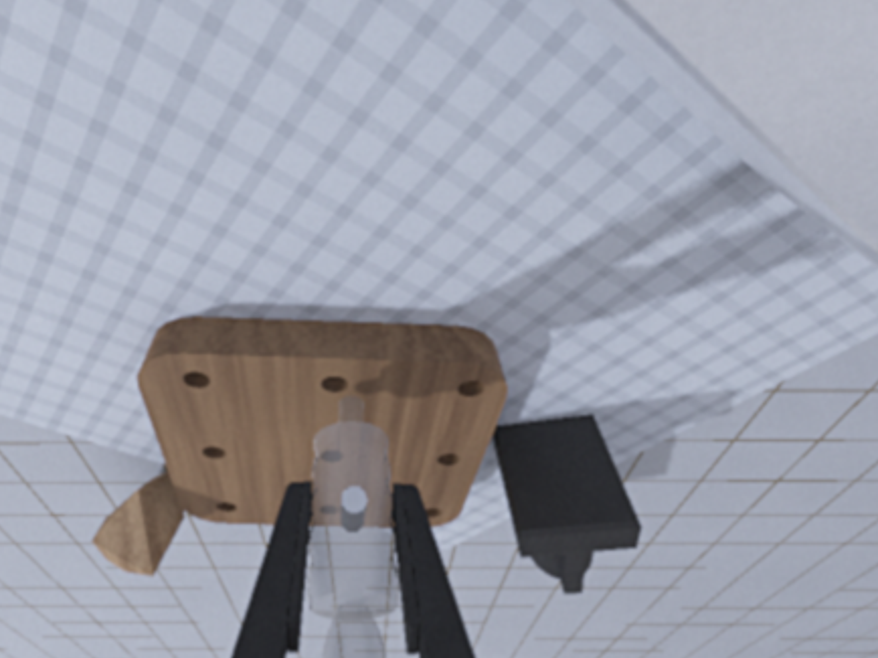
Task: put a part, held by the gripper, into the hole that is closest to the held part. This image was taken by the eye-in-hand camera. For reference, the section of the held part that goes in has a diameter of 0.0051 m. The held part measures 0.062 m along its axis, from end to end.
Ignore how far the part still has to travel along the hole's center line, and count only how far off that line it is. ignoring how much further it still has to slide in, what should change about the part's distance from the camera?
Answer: make it closer
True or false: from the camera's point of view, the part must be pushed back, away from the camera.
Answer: False
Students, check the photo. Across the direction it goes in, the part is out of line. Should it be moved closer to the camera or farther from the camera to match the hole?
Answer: Closer
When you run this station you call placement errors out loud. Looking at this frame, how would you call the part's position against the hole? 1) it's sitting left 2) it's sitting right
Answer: 2
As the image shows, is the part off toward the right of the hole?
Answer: Yes
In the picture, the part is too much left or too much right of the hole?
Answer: Too much right
